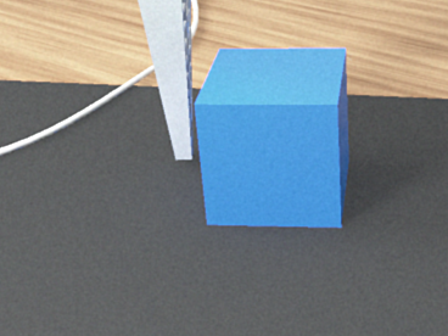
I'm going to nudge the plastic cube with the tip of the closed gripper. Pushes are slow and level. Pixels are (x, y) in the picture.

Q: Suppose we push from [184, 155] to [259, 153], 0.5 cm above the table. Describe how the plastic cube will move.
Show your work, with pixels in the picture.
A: In the picture, it goes mostly right.
The center of mass is at [278, 134]. Projected to the push's height, it's at [281, 182].
The push's line passes above the center of mass.
Pushing right, above the center of mass, turns it clockwise.
Answer: It slides, and turns clockwise by about 20° (seen from above).
